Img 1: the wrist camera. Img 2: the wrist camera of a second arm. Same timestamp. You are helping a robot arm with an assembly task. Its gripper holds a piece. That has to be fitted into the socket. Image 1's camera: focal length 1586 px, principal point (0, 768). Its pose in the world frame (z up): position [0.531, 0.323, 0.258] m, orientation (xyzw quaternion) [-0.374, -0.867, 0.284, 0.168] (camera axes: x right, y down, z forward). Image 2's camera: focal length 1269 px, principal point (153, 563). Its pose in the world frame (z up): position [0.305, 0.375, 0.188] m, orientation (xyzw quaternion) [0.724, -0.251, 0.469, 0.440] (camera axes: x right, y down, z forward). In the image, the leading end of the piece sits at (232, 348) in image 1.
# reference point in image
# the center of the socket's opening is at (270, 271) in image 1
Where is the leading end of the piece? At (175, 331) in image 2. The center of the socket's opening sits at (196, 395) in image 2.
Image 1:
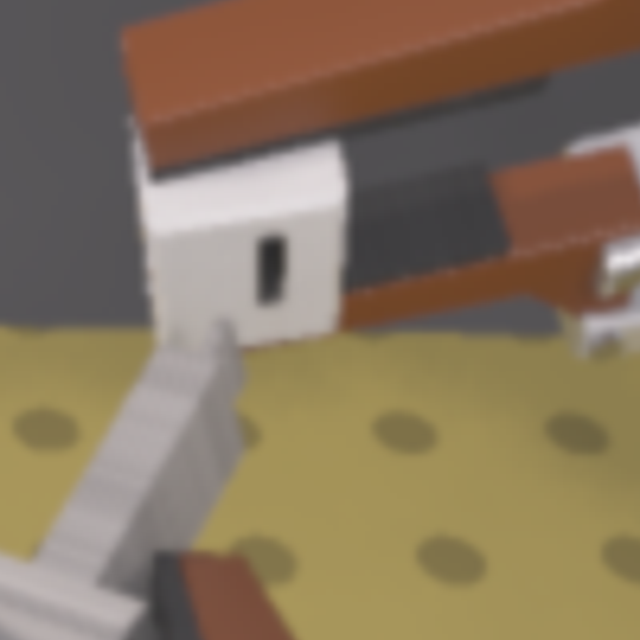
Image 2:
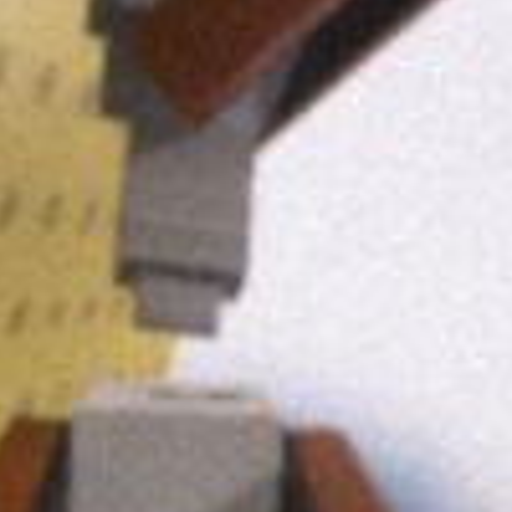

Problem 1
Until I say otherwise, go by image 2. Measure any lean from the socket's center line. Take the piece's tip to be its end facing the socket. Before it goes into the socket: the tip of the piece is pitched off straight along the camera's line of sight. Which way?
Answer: Toward the lens
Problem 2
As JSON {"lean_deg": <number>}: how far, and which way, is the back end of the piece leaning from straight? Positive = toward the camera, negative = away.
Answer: {"lean_deg": -33}
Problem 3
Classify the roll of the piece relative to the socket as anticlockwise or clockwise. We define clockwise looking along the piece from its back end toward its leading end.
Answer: anticlockwise
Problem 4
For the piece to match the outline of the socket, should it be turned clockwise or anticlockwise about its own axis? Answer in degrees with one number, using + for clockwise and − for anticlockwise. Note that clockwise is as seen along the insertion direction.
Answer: 9
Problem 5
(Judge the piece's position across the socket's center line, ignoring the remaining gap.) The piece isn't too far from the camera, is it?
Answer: Yes, it is.
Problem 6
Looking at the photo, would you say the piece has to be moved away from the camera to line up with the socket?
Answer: No
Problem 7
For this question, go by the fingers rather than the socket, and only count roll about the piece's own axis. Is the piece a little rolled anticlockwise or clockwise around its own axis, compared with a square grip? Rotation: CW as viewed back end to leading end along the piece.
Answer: anticlockwise
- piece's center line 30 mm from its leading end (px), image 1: (106, 570)
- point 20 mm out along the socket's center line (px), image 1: (295, 429)
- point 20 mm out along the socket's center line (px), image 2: (204, 225)
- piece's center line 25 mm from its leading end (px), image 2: (188, 158)
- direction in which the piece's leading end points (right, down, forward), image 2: [-0.07, 0.95, -0.30]
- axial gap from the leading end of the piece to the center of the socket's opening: 7.2 mm
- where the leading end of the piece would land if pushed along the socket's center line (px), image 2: (173, 389)
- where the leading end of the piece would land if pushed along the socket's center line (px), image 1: (224, 293)
